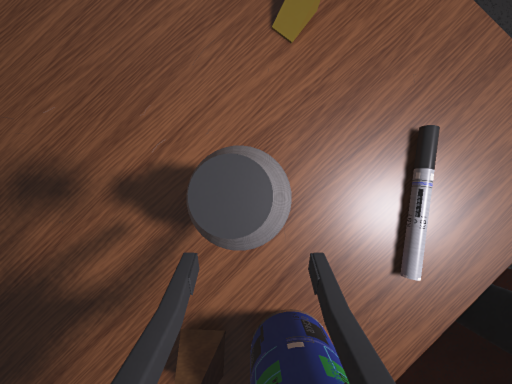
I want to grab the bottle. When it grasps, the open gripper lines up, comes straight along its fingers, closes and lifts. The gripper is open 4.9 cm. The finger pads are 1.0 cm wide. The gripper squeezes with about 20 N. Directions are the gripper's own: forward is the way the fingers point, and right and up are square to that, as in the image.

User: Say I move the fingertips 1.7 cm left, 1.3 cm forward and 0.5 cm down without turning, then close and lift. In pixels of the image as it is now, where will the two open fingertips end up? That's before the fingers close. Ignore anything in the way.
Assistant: (170, 249) and (268, 249)

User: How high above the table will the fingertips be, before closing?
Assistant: 11.3 cm

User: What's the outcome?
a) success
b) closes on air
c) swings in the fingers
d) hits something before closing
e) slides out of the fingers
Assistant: e

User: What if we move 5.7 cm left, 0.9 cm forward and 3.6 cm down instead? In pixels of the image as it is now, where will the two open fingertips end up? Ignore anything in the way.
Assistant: (102, 299) and (193, 299)

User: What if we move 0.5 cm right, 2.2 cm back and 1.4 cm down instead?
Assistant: (204, 327) and (328, 327)
